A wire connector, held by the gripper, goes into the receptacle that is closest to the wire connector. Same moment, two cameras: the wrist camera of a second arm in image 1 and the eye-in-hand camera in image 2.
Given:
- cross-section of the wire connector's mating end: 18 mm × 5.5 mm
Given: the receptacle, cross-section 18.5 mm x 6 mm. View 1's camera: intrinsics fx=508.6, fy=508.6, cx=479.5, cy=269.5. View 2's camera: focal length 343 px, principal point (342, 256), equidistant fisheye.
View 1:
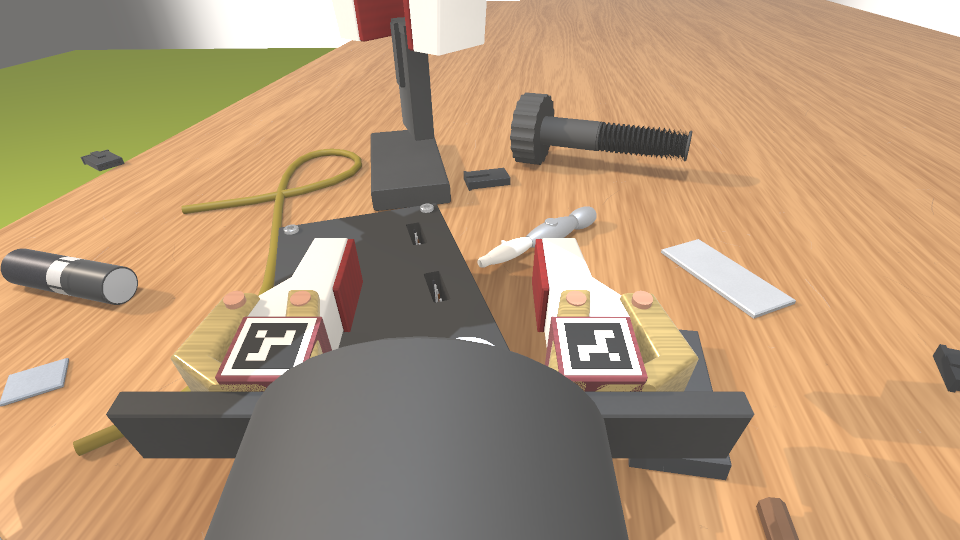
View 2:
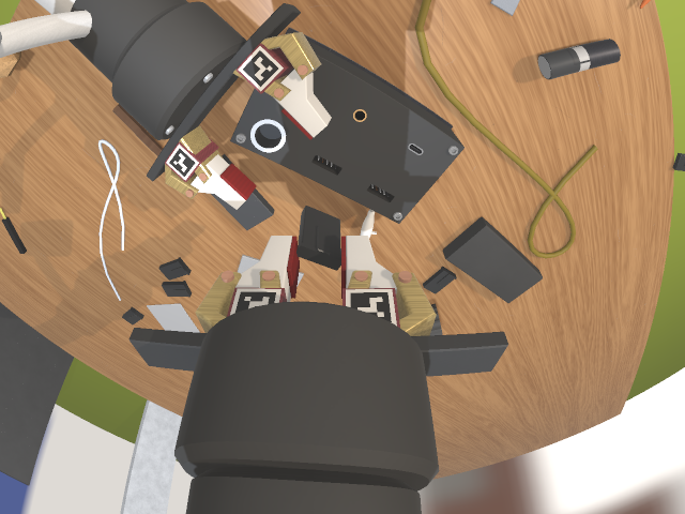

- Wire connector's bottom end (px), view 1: (418, 130)
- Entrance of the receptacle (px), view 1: (436, 286)
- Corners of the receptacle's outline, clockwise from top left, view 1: (423, 273), (439, 270), (450, 299), (433, 302)
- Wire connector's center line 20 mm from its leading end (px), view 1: (411, 56)
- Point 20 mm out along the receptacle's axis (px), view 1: (431, 236)
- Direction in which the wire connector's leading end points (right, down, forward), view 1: [0.03, 0.85, 0.53]
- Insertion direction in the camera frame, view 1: [0.03, 0.83, 0.56]
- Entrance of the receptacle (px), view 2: (326, 165)
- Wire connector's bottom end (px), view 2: (320, 216)
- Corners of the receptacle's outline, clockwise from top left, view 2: (315, 154), (342, 168), (337, 175), (311, 162)
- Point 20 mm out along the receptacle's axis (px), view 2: (325, 181)
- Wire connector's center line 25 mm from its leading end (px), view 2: (319, 252)
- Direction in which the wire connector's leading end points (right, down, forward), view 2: [-0.03, -0.69, 0.72]
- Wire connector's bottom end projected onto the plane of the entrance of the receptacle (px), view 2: (324, 161)
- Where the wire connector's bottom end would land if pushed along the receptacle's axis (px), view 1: (434, 290)
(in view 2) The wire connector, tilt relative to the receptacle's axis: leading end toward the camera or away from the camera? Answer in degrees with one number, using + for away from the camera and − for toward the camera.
-1
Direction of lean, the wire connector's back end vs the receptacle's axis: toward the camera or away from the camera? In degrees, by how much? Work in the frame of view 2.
Away, 1°
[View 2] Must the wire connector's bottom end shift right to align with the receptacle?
Yes
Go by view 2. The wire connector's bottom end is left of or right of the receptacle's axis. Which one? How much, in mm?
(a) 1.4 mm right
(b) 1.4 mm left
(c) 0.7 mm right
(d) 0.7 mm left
b
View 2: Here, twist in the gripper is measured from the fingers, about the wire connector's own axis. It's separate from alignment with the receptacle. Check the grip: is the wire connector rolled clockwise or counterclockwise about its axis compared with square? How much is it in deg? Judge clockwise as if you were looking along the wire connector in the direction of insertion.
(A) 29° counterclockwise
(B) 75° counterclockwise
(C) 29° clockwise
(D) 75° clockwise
C
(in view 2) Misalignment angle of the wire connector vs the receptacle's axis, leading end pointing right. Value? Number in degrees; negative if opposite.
-1
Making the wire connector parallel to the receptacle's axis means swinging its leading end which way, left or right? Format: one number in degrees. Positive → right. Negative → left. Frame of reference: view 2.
1
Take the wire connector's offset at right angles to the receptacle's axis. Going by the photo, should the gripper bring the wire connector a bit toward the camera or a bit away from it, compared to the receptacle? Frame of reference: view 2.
A bit away from the camera, 2.1 mm.
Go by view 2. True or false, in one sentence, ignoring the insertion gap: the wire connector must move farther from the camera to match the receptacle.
True, it must move farther from the camera.
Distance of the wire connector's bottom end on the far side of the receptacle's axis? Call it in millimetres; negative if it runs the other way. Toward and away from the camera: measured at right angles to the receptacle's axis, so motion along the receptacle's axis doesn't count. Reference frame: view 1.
-2.4
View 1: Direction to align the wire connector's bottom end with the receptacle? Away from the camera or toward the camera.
Away
